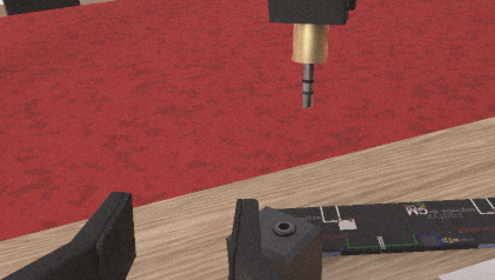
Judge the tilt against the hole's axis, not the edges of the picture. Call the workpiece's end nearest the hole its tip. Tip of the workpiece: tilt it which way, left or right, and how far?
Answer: 3° to the right
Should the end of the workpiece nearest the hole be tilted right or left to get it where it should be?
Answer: right
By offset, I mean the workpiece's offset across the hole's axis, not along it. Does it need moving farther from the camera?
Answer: No.
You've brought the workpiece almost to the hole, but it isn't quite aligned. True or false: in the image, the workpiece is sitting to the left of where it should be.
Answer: False
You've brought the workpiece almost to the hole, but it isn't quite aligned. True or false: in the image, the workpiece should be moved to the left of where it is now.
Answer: True
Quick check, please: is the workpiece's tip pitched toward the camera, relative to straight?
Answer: Yes
